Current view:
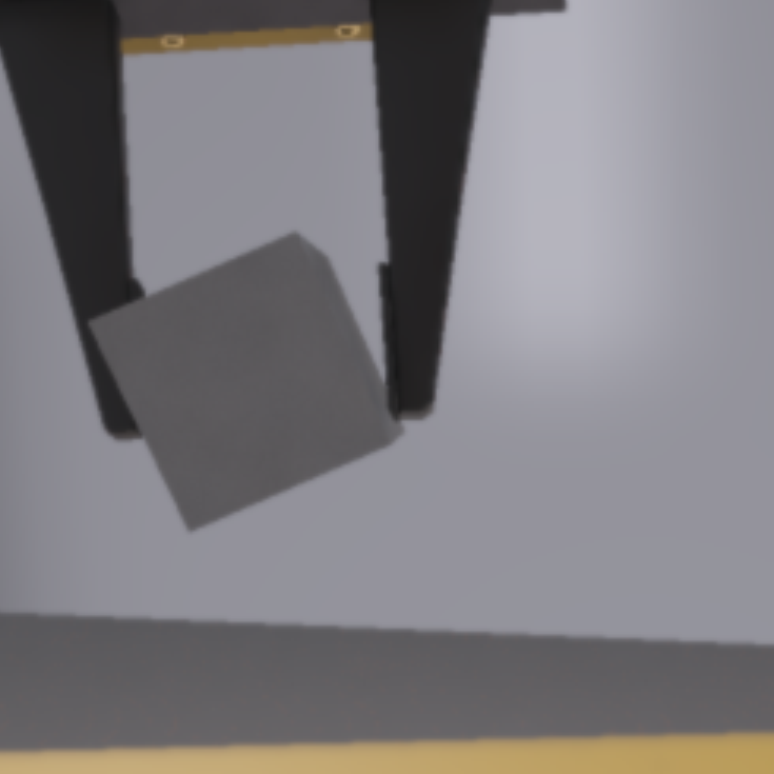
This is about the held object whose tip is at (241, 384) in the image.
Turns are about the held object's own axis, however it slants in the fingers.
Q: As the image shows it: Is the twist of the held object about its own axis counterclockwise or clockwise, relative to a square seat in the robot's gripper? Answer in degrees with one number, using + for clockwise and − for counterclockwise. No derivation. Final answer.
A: -19
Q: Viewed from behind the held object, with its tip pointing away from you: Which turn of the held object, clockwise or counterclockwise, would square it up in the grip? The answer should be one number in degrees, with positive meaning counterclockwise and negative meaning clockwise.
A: 19
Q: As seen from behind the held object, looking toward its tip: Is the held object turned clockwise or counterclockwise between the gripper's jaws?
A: Clockwise
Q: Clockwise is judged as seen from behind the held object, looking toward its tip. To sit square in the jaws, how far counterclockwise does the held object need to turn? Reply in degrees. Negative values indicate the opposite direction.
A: 19
